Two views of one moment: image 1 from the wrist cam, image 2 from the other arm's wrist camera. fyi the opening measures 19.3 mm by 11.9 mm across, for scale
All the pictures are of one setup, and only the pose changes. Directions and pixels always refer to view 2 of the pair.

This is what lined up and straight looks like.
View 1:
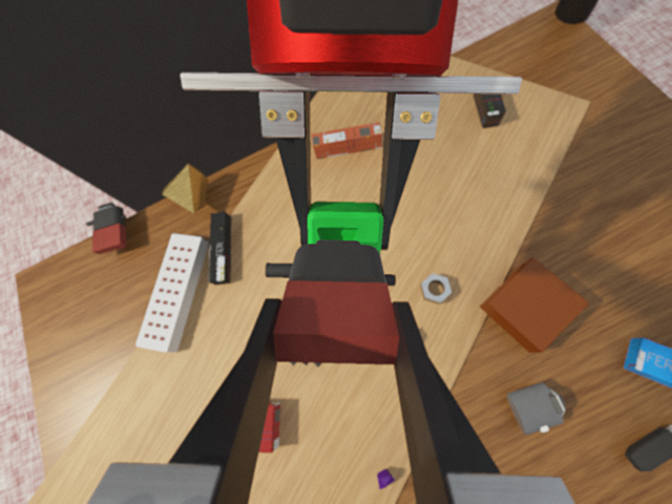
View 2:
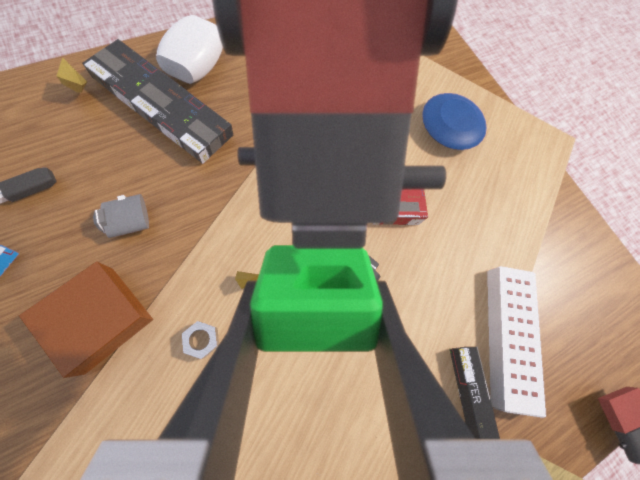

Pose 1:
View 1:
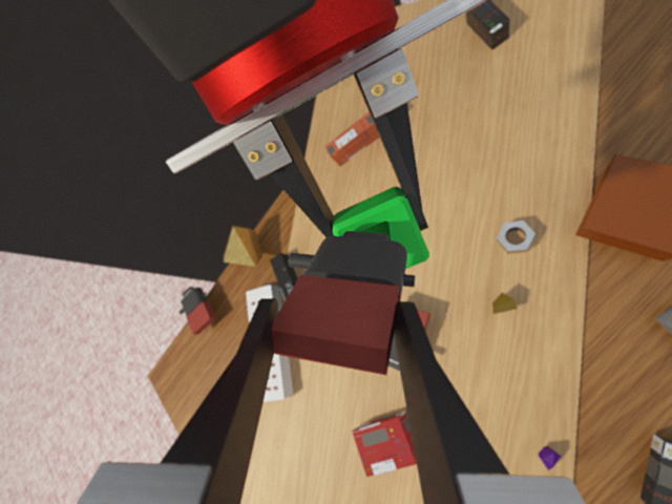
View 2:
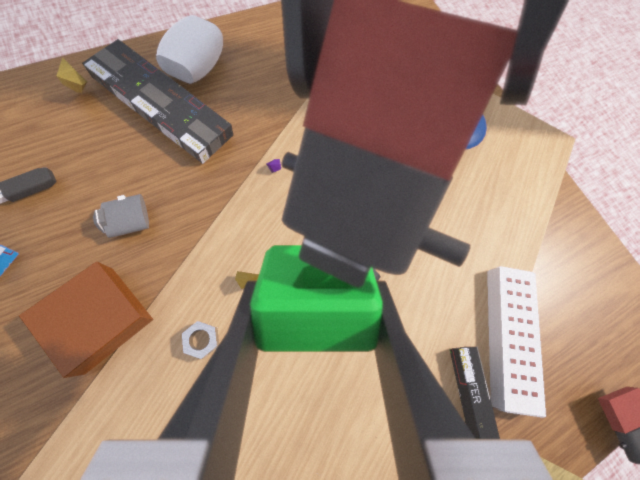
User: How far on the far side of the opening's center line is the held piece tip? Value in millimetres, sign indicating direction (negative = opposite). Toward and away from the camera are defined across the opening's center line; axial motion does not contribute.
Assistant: -2.0
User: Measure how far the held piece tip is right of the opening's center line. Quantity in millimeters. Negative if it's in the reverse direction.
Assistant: 1.9
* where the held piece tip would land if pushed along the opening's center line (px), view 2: [334, 280]

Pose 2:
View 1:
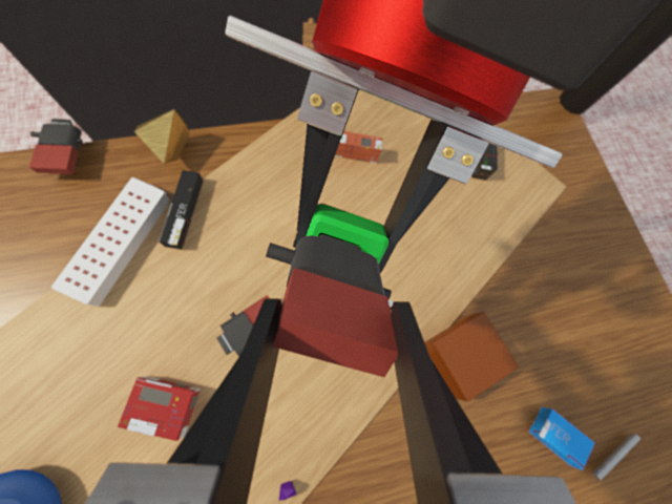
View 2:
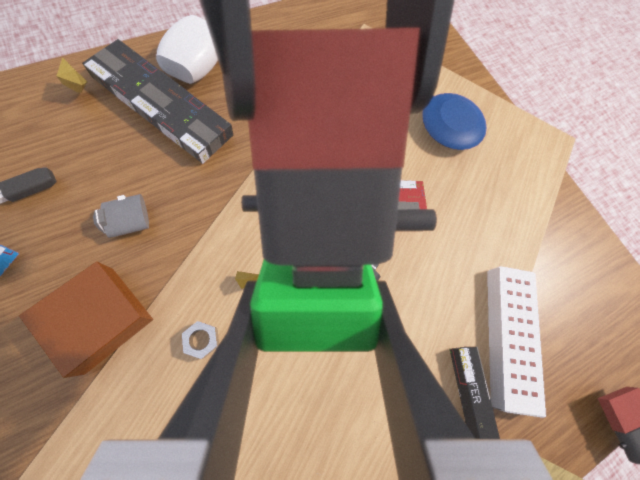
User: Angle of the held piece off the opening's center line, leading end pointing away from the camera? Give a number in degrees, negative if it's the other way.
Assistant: 0
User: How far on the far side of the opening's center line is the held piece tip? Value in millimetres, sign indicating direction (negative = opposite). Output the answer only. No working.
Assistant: 0.0
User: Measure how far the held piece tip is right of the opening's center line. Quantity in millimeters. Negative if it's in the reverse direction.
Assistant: -0.1
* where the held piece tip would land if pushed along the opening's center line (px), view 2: [327, 276]
